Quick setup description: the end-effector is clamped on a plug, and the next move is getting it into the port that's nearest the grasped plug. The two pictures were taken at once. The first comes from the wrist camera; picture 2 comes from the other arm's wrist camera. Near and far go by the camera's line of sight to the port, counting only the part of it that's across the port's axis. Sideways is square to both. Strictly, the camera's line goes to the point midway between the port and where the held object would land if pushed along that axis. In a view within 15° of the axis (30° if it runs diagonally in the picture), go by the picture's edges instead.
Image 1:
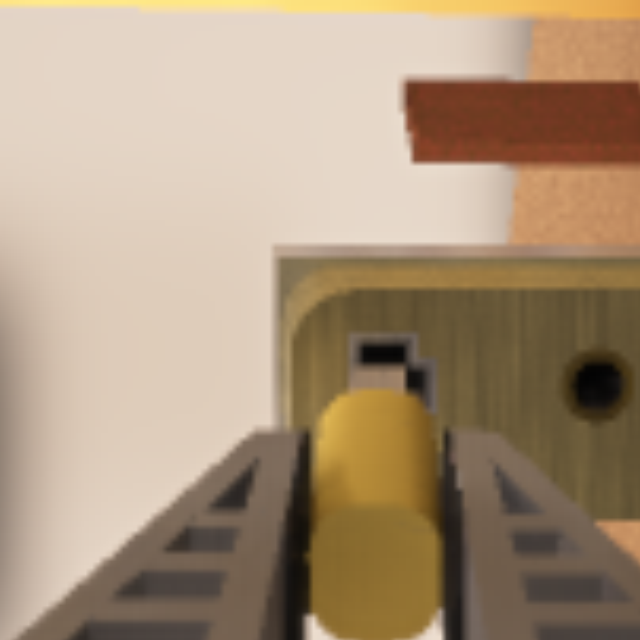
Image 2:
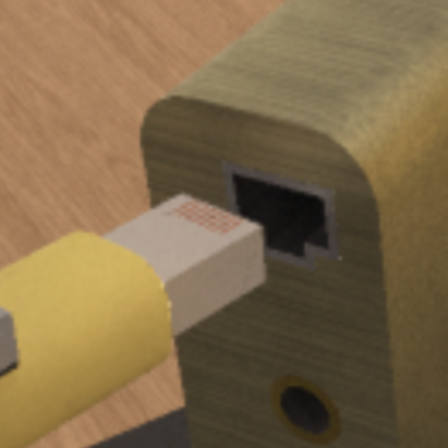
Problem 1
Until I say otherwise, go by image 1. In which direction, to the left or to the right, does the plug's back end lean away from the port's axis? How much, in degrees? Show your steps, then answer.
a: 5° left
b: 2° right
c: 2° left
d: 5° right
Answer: Tip at (377, 409)
30 mm back along its center line: (376, 501)
If it were straight, that would be at (401, 459)
The difference has a component of 25.2 px to the left
At about 9.49 px/mm, that's 25.2 / 9.49 = 2.7 mm
Its back end leans asin(2.7 / 30) = 5° that way, so its tip points to the right
Answer: a

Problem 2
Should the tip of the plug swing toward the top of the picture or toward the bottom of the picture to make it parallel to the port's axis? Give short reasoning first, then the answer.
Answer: Tip at (377, 409)
30 mm back along its center line: (376, 501)
If it were straight, that would be at (401, 459)
The difference has a component of 42.1 px toward the bottom of the picture
At about 9.2 px/mm, that's 42.1 / 9.2 = 4.6 mm
Its back end leans asin(4.6 / 30) = 9° that way, so its tip points toward the top of the picture
Answer: Down

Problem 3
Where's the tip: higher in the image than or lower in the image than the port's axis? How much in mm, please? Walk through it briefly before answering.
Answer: Tip at (377, 409), port at (383, 387)
Gap along the axis ≈ 8.2 mm
Pushed straight in, it lands at (372, 398)
Its miss has a component of 11.4 px toward the bottom of the picture
Scale that way ≈ 7.59 px/mm
Offset = 11.4 / 7.59 = 1.5 mm
Answer: 1.5 mm lower
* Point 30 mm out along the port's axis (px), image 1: (407, 430)
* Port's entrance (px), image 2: (280, 210)
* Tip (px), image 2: (224, 235)
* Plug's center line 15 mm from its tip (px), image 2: (120, 296)
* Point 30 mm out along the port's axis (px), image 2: (111, 367)
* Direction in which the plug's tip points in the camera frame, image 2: [0.62, -0.39, 0.68]
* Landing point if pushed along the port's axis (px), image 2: (267, 196)

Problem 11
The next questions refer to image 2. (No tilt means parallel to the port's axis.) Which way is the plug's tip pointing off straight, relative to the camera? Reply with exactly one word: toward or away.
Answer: toward
